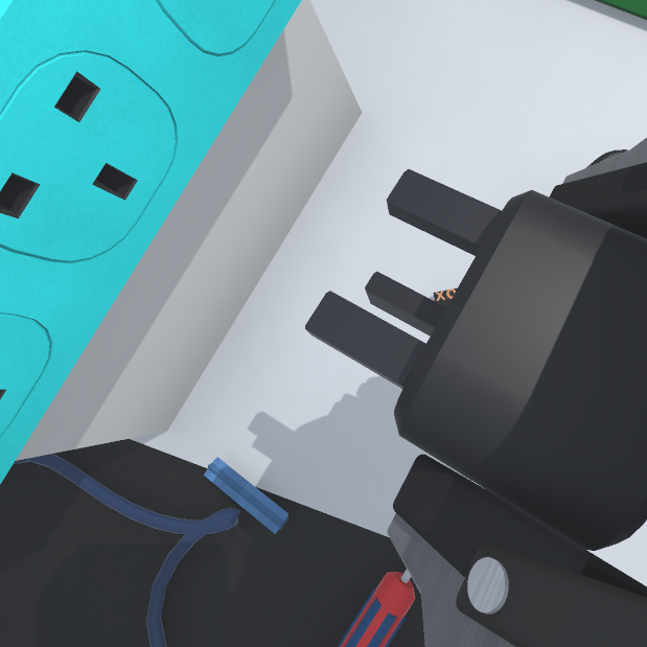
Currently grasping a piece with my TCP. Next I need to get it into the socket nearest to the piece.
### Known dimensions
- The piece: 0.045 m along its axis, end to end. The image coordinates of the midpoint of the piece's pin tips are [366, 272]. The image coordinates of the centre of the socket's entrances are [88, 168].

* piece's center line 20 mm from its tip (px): [475, 329]
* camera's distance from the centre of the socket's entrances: 11.5 cm
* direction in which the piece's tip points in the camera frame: [-0.85, -0.46, 0.25]
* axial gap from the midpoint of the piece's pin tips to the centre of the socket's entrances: 65 mm
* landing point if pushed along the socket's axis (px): [108, 122]
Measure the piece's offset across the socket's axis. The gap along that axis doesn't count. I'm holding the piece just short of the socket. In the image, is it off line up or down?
up
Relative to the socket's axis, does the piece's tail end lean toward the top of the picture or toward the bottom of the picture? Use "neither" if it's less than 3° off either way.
neither
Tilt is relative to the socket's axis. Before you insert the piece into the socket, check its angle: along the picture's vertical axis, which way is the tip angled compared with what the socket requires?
Down
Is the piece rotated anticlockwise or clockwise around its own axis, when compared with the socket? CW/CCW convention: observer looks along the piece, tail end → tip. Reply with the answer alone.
clockwise
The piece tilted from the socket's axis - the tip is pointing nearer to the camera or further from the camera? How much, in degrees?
1° nearer
